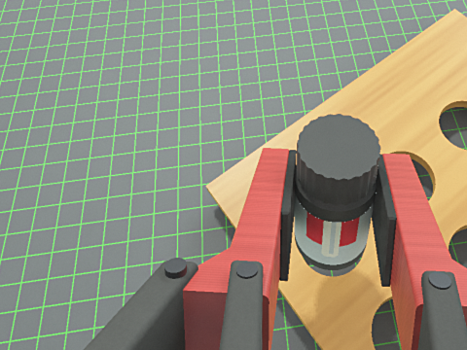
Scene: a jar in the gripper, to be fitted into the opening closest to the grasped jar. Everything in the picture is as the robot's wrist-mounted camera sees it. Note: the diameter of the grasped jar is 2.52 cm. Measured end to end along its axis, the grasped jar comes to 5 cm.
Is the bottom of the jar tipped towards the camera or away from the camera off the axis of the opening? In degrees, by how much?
towards, 12 deg
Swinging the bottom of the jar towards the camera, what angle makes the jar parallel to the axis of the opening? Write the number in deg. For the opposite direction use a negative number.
-12
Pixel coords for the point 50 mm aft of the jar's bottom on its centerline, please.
(338, 144)
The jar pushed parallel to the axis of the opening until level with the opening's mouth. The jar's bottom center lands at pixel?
(328, 259)
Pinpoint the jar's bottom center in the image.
(330, 237)
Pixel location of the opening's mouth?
(331, 241)
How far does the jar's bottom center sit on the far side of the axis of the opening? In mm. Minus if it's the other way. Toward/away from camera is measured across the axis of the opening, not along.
-6.9
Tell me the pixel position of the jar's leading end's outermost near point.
(327, 267)
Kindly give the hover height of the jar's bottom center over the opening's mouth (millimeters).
26.1 mm
